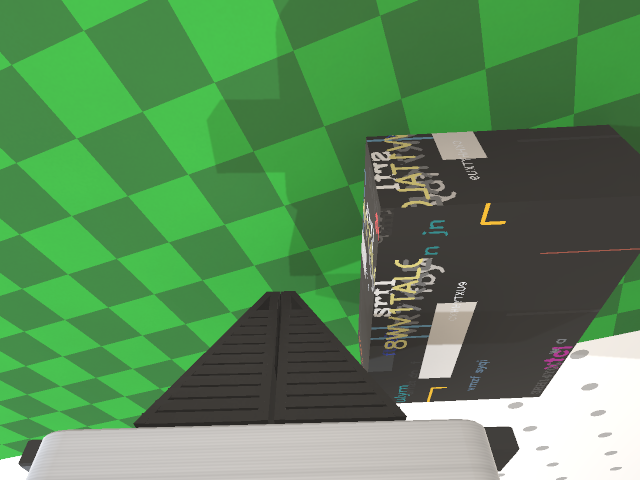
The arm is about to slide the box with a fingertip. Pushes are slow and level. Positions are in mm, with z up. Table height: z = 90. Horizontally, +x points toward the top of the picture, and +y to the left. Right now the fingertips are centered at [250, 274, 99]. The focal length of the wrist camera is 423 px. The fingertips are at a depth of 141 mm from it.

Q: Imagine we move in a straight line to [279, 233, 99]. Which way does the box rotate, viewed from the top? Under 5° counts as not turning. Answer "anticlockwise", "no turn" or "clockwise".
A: clockwise
